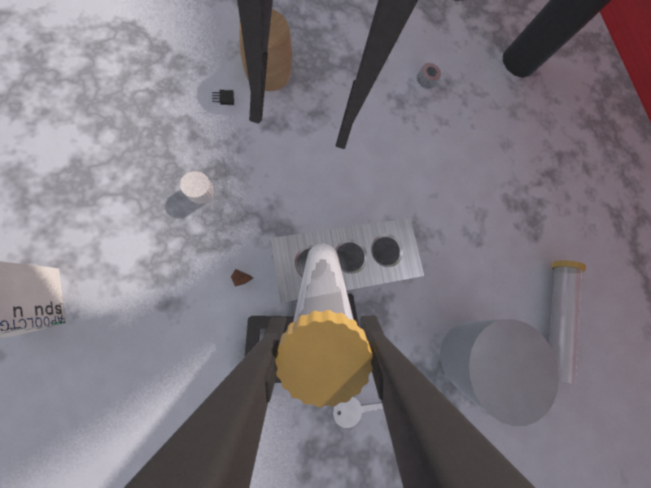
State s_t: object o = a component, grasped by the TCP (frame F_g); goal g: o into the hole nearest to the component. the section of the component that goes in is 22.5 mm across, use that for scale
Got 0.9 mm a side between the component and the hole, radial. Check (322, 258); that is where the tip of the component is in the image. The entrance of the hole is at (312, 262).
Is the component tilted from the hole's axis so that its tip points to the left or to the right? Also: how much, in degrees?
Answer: Right, 7 degrees

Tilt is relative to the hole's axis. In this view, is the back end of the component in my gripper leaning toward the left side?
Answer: Yes

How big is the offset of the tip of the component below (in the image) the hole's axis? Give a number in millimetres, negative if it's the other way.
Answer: -2

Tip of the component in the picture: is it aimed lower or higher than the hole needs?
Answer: higher

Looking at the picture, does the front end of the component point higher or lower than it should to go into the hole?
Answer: higher

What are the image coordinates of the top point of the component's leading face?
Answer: (322, 244)

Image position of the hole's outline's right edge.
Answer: (327, 263)

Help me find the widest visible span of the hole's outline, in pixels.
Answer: 31 px

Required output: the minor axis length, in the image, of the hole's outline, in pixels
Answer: 30 px

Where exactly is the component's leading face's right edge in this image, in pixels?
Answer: (336, 259)

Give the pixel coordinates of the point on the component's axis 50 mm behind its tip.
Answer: (322, 280)

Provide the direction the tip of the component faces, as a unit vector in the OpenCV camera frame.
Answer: [-0.01, -0.20, 0.98]

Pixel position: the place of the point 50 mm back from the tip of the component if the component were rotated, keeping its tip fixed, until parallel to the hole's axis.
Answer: (335, 246)

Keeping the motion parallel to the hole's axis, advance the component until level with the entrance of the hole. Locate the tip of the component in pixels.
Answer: (319, 261)
